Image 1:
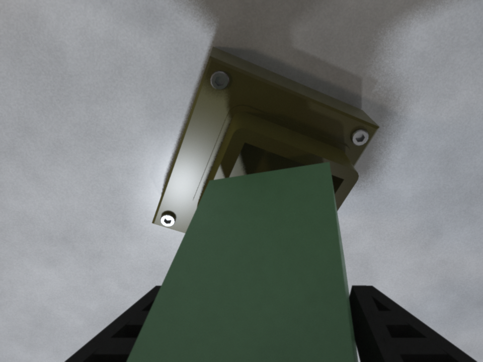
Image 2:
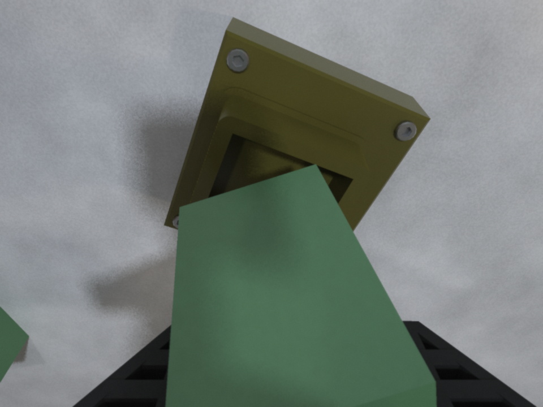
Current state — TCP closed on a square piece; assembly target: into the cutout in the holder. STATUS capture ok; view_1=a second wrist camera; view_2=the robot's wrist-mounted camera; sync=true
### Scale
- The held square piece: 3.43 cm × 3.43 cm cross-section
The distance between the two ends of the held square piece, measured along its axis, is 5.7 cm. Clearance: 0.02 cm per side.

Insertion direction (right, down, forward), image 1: [-0.02, -0.50, 0.87]
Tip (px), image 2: (266, 238)
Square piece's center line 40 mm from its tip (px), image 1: (266, 338)

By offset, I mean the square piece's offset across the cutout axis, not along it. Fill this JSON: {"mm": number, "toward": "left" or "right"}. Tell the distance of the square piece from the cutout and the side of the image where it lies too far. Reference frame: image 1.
{"mm": 1.2, "toward": "right"}
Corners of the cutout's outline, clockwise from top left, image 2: (232, 133), (353, 179), (300, 264), (195, 231)
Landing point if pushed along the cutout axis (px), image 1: (275, 199)
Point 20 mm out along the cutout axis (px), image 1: (279, 243)
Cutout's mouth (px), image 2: (270, 206)

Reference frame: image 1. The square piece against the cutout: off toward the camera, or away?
toward the camera

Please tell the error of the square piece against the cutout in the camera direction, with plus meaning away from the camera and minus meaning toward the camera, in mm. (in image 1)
-1.9 mm
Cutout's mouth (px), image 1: (272, 204)
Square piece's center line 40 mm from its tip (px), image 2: (298, 374)
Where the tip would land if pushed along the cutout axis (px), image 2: (267, 212)
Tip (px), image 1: (279, 220)
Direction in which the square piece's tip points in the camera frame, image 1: [0.16, -0.52, 0.84]
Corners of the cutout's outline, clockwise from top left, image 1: (244, 142), (344, 179), (295, 255), (206, 228)
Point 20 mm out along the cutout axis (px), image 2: (268, 253)

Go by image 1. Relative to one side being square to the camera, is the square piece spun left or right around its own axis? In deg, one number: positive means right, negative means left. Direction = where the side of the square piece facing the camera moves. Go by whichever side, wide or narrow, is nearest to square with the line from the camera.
-17
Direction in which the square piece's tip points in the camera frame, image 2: [-0.16, -0.55, 0.82]

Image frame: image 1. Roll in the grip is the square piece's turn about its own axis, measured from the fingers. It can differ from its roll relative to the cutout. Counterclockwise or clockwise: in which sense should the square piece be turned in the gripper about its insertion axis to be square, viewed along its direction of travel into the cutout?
Clockwise
